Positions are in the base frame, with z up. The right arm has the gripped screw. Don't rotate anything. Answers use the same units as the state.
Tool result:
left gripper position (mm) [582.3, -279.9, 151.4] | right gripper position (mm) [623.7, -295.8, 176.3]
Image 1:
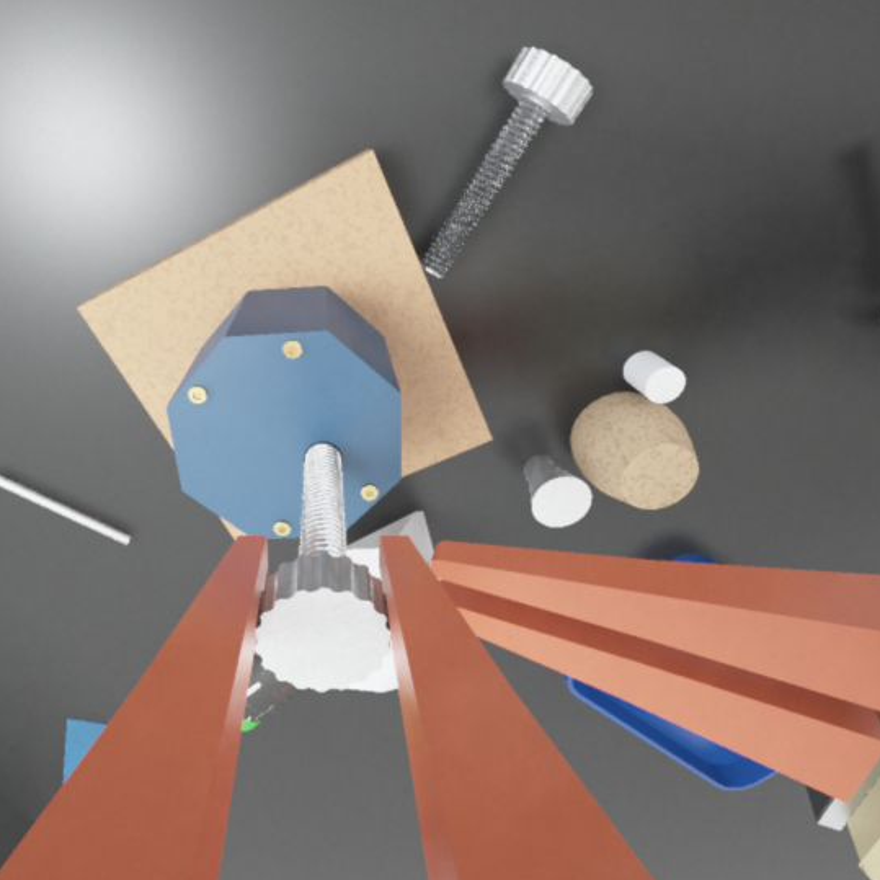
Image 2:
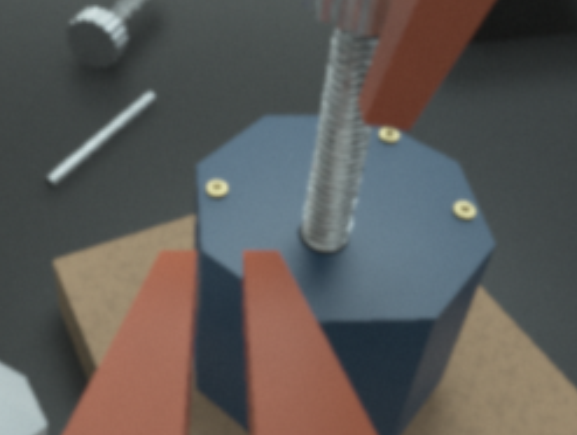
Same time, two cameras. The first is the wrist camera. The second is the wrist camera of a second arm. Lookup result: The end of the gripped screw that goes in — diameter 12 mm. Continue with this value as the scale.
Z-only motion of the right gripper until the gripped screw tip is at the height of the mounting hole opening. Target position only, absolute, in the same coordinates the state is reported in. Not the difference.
[623.7, -295.8, 176.1]
